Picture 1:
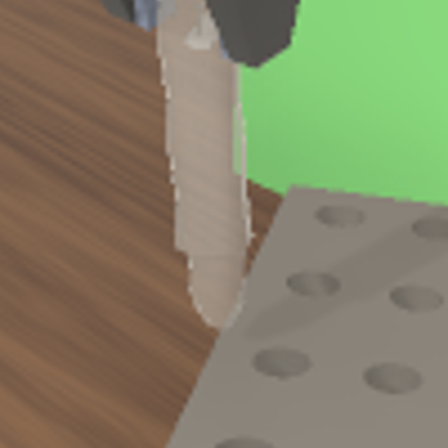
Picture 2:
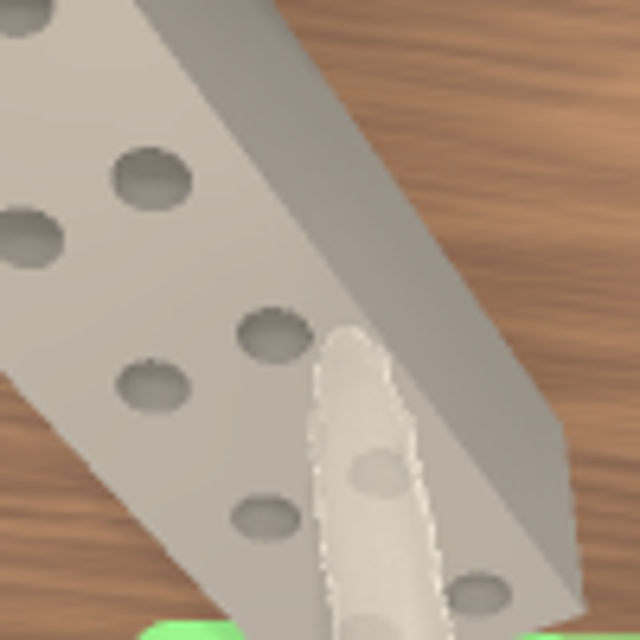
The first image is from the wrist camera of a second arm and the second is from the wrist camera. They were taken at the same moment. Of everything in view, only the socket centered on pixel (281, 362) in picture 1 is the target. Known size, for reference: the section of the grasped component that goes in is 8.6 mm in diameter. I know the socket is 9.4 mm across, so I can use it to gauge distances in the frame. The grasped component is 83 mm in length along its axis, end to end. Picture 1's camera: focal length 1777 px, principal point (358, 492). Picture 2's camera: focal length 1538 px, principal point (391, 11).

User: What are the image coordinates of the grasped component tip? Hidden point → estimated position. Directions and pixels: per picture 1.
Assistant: (221, 324)

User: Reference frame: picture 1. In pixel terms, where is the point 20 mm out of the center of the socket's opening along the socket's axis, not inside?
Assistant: (287, 250)

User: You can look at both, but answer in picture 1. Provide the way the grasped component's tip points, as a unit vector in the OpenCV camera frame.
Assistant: [0.03, 0.87, 0.49]

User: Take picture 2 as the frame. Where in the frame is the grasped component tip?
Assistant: (347, 338)

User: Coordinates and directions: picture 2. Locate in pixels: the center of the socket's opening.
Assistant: (274, 336)

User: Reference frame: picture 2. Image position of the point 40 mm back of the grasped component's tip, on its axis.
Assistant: (390, 621)

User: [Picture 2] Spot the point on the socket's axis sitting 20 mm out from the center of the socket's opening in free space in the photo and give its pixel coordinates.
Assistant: (261, 459)

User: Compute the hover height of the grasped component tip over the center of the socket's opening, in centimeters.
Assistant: 0.49 cm

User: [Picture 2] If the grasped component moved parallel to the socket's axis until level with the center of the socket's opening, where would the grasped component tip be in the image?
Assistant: (348, 310)

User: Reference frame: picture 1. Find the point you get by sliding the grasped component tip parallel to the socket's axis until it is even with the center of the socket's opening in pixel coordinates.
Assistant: (220, 351)

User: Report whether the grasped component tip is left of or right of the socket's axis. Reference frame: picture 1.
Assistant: Left

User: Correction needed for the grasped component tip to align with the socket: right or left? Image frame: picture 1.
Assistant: Right

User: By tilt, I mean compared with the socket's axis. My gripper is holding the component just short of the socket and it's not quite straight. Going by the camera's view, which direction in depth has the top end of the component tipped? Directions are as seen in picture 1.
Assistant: Away from the camera

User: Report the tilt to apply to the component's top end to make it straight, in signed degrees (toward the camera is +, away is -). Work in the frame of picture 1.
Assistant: +5.4°

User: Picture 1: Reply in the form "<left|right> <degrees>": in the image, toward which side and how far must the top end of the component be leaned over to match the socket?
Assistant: right 5.7

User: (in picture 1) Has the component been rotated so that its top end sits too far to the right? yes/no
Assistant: no
